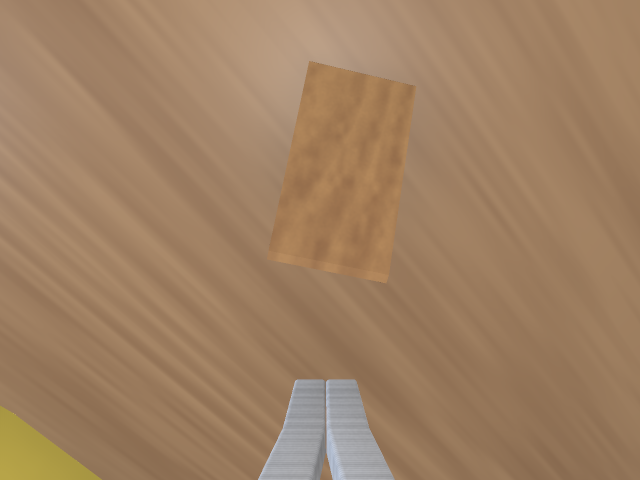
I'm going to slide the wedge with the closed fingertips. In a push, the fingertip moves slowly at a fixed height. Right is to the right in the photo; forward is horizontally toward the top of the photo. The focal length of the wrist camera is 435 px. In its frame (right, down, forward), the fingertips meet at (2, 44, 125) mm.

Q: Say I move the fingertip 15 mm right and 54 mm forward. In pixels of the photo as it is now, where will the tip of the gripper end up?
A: (389, 216)

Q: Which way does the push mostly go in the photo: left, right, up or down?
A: up

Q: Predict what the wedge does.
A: It slides, and turns counterclockwise by about 20° (seen from above).

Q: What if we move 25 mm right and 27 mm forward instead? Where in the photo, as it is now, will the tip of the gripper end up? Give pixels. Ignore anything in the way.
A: (420, 311)

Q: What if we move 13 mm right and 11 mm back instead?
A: (368, 424)

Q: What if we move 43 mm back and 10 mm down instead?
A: (325, 472)
